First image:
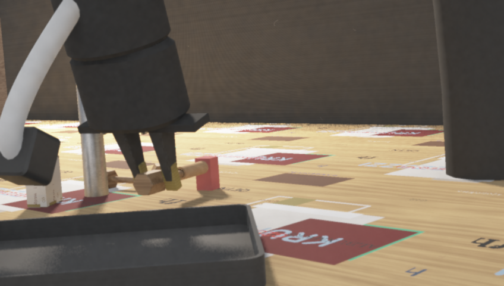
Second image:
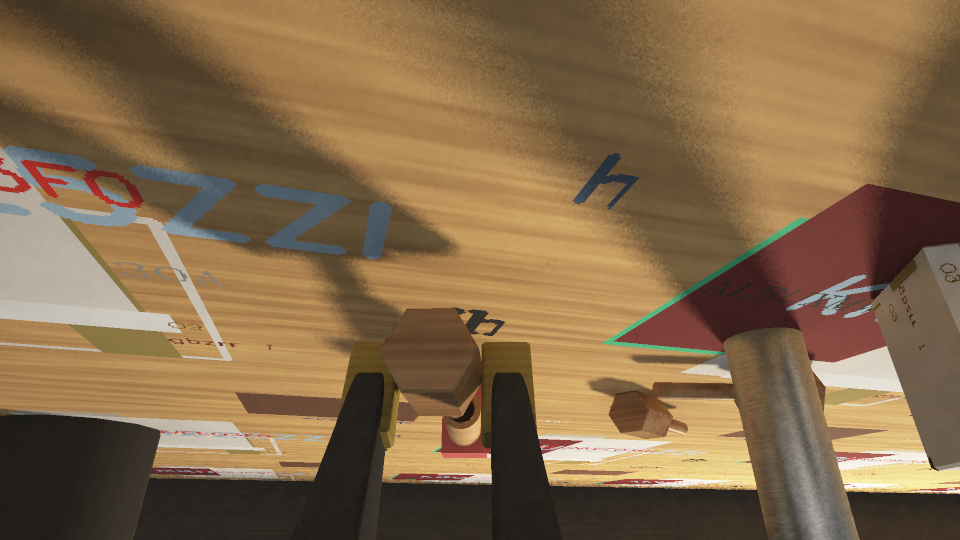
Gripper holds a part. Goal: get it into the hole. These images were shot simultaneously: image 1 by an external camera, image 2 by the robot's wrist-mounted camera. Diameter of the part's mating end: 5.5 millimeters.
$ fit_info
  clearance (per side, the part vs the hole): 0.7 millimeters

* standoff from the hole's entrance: 1.5 mm
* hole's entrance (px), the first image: (180, 173)

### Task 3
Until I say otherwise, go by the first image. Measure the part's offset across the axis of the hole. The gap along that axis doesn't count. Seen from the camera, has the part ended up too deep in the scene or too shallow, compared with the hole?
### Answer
Too shallow

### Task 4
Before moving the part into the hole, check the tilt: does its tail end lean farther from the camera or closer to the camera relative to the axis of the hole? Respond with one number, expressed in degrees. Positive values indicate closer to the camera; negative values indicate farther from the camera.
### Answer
3
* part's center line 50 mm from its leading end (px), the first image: (143, 184)
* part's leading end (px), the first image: (180, 173)
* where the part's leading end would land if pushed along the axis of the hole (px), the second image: (455, 408)
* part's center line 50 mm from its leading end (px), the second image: (429, 351)
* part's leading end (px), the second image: (455, 407)
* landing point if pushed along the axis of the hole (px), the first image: (181, 173)
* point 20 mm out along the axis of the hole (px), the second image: (458, 391)
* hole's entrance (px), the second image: (461, 408)
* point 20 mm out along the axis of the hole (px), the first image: (165, 177)

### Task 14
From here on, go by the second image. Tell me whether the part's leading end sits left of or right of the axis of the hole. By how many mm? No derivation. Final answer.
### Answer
left, 1.5 mm

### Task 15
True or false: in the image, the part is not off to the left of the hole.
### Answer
False
